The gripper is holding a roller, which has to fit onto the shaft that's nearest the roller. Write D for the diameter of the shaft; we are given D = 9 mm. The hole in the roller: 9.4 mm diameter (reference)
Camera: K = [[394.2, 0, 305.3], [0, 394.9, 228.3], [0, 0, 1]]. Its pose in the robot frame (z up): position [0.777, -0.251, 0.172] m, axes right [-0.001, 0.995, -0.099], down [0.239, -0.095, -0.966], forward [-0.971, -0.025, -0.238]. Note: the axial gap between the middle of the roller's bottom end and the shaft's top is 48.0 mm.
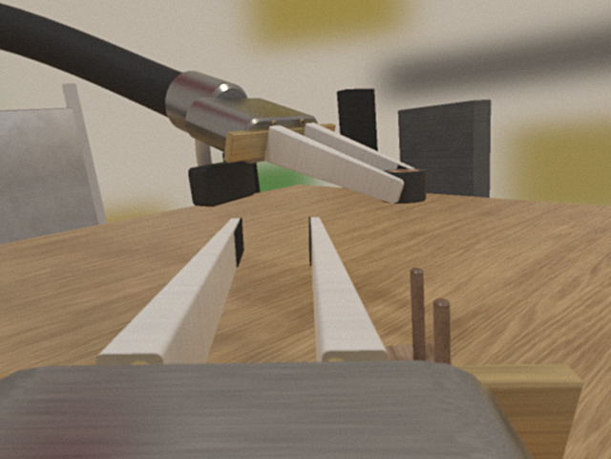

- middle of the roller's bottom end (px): (403,200)
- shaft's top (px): (416,269)
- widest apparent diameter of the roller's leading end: 45 px
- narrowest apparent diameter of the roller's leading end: 6 px
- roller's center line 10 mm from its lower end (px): (403,185)
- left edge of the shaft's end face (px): (411,269)
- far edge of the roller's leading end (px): (403,197)
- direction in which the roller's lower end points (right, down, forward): [0.05, 0.98, 0.21]
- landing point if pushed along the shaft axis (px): (406,270)
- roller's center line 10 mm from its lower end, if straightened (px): (402,185)
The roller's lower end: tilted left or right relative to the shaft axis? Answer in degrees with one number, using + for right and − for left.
-2
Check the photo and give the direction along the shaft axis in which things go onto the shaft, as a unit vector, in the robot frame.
[0.00, 0.00, -1.00]
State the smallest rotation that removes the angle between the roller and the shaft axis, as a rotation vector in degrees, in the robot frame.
[3, 2, 0]
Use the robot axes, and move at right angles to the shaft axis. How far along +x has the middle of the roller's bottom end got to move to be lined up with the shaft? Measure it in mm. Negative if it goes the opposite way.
+0.1
